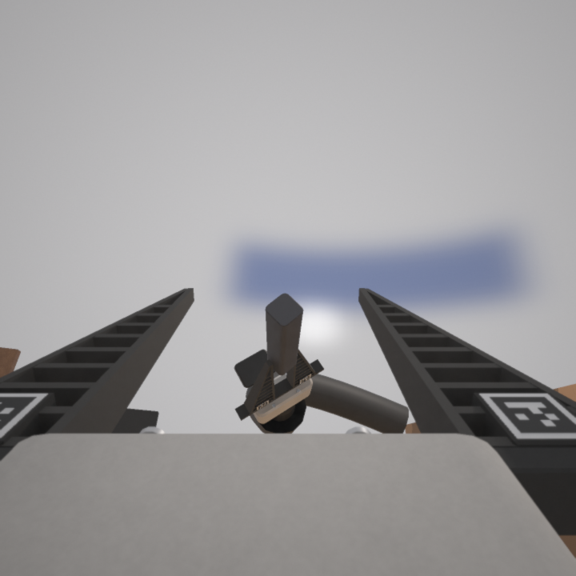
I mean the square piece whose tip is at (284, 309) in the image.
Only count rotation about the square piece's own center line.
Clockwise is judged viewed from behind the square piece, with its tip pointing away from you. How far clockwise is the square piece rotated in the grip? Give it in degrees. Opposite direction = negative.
11

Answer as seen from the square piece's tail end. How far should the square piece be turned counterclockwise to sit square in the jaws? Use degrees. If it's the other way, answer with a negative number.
11

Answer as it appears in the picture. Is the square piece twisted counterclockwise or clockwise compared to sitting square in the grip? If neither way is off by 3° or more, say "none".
Counterclockwise

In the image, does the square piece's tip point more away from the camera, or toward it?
Toward

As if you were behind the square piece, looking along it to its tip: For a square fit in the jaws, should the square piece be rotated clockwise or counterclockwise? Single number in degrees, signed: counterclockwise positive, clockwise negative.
11
